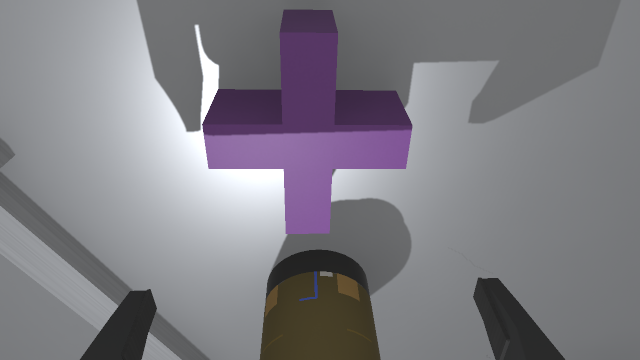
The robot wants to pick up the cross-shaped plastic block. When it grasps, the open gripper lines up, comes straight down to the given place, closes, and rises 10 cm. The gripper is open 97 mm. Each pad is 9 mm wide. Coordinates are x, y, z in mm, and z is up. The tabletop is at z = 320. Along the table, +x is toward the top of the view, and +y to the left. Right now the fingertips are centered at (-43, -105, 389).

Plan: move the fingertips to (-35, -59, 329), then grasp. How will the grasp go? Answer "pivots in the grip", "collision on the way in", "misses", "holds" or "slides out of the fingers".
collision on the way in

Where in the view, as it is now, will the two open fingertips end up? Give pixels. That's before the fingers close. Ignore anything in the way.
(79, 173) and (318, 165)
